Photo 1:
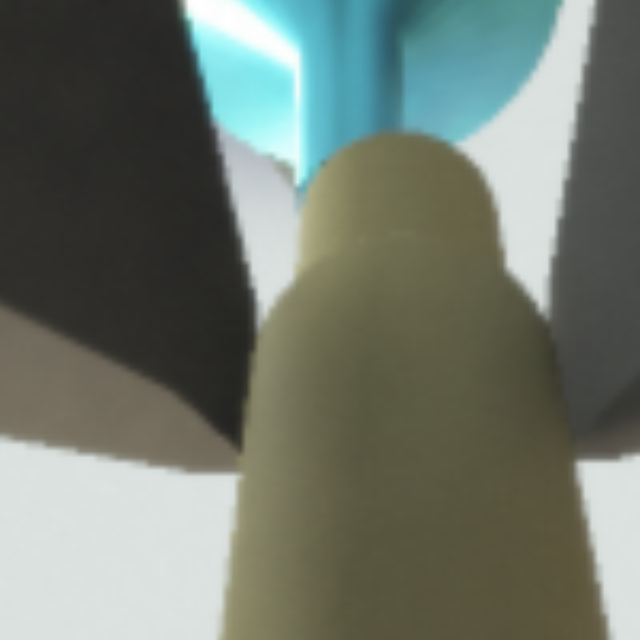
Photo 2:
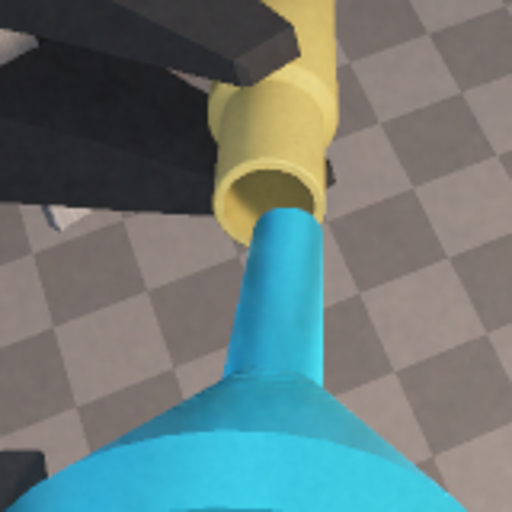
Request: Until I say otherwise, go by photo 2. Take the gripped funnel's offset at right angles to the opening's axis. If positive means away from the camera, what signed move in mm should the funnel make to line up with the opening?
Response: +6 mm

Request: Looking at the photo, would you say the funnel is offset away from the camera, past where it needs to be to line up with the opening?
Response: No

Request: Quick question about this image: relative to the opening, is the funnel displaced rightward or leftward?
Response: It's displaced rightward.

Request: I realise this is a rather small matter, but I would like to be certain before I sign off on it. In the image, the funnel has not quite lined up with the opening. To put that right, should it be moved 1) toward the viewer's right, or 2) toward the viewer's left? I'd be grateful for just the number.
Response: 2

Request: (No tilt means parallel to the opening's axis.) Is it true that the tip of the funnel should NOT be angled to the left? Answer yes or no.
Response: no
